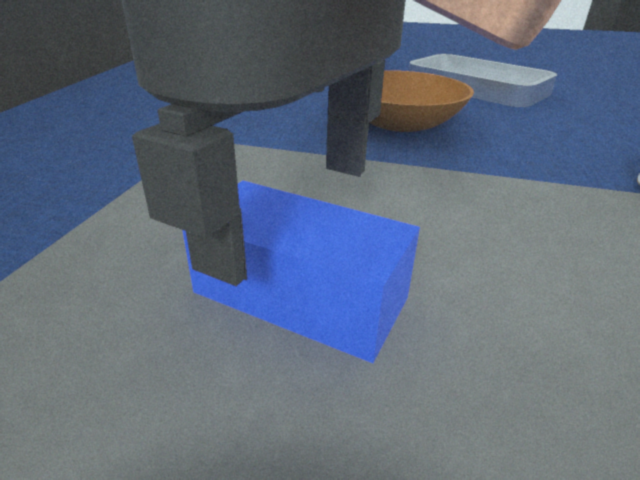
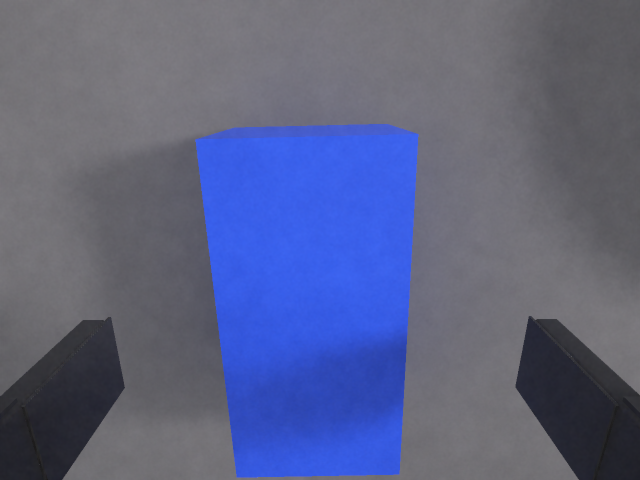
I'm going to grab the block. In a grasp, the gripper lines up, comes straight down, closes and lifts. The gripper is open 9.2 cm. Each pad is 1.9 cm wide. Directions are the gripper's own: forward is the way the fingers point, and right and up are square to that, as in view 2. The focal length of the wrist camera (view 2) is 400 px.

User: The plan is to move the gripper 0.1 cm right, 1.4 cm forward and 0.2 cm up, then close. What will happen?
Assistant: It's held firmly, and lifts cleanly.

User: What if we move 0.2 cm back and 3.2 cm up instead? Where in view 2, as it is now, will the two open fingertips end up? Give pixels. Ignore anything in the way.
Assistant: (85, 221) and (553, 220)

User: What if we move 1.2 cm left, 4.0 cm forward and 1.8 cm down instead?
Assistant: (149, 327) and (421, 327)

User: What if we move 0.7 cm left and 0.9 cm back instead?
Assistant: (65, 379) and (510, 378)

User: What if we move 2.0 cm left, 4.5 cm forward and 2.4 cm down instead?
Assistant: (132, 335) and (392, 334)

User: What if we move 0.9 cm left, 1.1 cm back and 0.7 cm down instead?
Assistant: (54, 412) and (499, 411)

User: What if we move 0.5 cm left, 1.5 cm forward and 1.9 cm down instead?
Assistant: (138, 377) and (466, 376)
